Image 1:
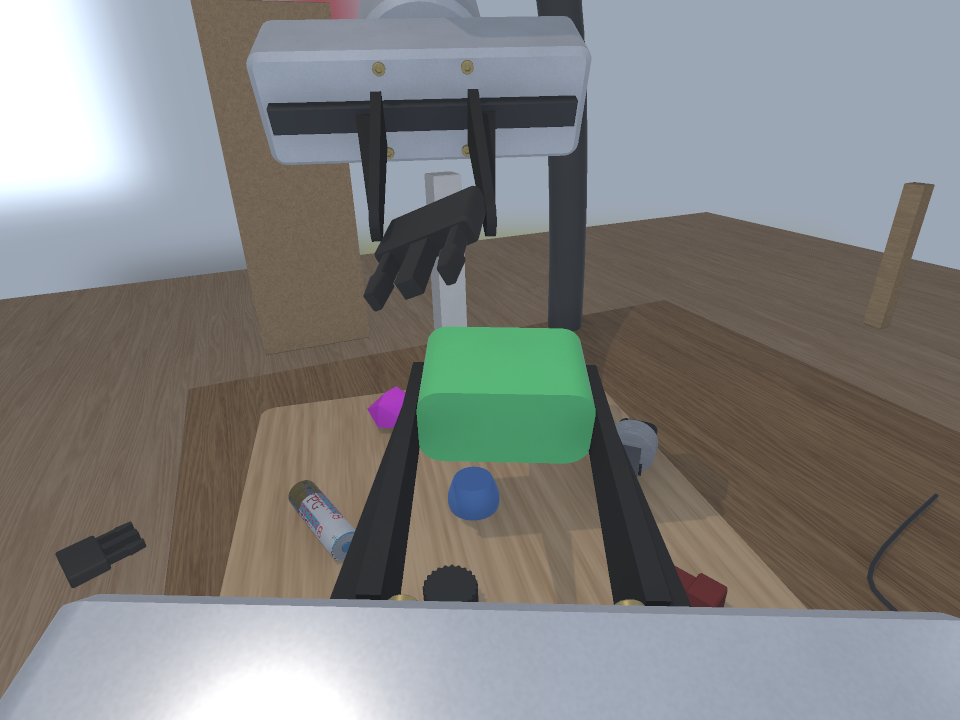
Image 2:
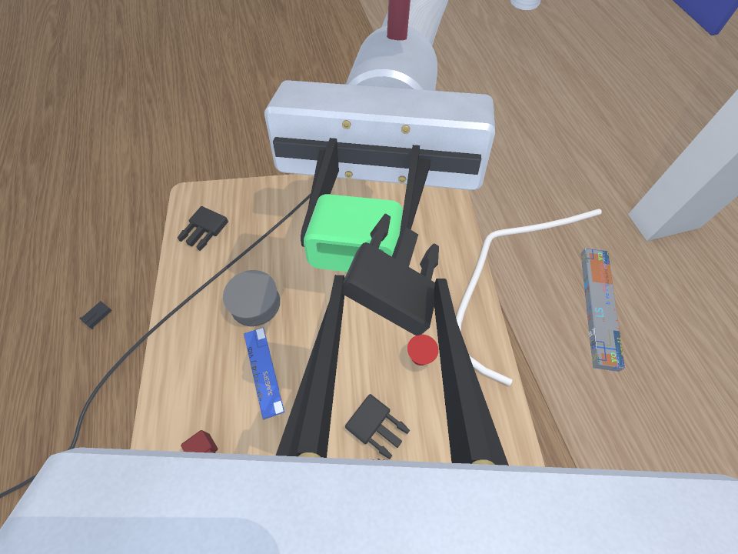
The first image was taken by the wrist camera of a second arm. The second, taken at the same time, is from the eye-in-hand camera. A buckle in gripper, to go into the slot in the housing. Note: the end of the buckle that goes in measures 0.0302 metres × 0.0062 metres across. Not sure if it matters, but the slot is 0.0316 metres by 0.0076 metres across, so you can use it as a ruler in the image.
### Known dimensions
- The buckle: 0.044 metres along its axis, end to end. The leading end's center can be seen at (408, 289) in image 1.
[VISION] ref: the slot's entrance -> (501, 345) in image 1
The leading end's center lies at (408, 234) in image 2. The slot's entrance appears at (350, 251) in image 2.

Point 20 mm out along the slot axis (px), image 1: (501, 309)
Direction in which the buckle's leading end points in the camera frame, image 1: [-0.13, 0.67, -0.73]
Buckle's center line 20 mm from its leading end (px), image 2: (398, 265)
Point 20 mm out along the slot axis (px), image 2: (341, 285)
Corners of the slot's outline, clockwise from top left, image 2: (315, 242), (384, 249), (383, 261), (317, 253)
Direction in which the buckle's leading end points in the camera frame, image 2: [0.26, -0.67, 0.69]
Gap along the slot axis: 2 mm
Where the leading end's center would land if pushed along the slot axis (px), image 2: (409, 231)
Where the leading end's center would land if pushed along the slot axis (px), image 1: (407, 293)
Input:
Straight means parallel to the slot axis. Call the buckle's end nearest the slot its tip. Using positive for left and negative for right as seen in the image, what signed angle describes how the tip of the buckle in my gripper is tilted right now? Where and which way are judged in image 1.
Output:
6°
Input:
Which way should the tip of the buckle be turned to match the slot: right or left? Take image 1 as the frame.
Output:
Right
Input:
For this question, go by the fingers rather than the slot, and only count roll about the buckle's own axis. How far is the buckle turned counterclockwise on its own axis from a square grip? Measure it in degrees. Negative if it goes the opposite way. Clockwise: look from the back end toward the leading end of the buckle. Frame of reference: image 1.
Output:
-27
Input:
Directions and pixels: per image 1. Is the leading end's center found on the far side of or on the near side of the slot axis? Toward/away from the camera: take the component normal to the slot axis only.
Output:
Near side
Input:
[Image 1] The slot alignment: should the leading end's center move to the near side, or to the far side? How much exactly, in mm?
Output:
Far side, 14 mm
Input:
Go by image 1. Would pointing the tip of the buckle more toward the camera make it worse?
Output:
No
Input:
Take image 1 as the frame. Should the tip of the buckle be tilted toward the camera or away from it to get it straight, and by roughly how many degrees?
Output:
Toward the camera, 6°
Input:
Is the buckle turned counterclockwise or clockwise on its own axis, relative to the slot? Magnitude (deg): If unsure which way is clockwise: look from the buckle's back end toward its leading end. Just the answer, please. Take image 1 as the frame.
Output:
Clockwise, 27°
